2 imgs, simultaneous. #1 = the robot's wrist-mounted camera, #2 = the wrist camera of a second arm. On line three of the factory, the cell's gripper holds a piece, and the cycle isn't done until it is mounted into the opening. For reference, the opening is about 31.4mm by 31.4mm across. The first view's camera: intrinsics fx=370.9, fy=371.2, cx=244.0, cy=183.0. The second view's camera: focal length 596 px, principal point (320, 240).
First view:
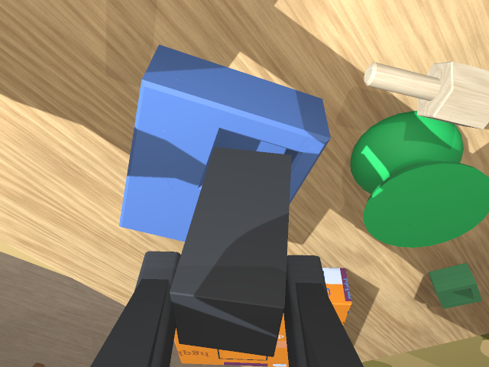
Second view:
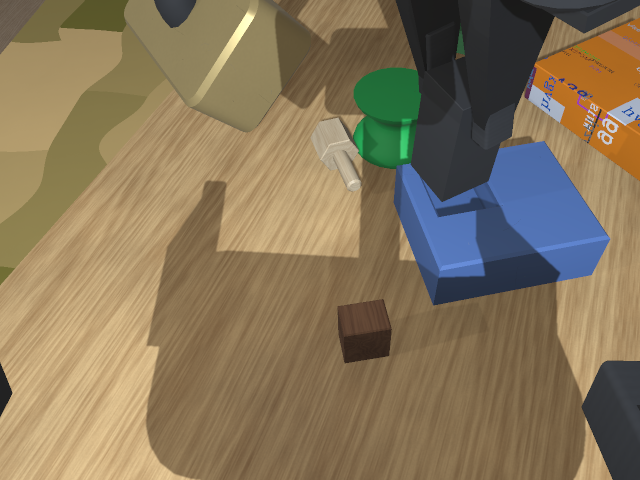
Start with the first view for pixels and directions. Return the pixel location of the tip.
(250, 179)
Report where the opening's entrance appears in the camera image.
(247, 171)
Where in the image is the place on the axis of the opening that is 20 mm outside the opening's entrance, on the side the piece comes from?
(245, 207)
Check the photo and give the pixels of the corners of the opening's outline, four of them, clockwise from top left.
(221, 131), (298, 154), (269, 205), (201, 187)
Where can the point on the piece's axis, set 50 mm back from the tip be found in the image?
(230, 300)
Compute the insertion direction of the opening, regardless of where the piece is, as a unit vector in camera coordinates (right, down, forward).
[0.04, -0.69, 0.72]
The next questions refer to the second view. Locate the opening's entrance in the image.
(459, 187)
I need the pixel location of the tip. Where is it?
(449, 173)
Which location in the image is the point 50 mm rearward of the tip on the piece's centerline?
(467, 94)
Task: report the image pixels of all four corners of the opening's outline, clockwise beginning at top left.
(420, 171), (477, 161), (500, 204), (439, 214)
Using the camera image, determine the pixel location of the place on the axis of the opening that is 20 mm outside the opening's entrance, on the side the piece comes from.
(464, 158)
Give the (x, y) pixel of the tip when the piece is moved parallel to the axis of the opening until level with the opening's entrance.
(445, 190)
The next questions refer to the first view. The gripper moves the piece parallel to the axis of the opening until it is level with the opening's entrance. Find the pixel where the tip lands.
(251, 158)
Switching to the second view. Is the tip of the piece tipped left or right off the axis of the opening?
Left
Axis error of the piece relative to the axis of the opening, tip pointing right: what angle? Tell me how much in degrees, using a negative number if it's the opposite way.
-2
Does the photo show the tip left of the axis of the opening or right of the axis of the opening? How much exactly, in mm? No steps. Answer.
Left, 6.2 mm
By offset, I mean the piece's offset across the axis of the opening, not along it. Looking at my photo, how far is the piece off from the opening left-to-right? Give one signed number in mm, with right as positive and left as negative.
-6.2 mm
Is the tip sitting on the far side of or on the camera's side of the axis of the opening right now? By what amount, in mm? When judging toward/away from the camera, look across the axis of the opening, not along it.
Camera's side, 4.0 mm
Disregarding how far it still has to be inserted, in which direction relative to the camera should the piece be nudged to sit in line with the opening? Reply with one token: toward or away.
away
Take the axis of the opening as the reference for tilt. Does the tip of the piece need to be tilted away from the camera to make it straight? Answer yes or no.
no
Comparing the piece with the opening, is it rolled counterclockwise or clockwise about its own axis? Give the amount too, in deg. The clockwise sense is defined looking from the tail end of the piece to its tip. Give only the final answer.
Counterclockwise, 16°
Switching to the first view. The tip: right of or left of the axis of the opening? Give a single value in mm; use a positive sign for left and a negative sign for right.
-1.4
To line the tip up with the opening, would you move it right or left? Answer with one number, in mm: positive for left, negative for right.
1.4
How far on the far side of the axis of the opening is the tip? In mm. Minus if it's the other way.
-7.2
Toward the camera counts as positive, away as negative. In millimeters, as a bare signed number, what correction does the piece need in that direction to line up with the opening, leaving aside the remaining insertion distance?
-7.2
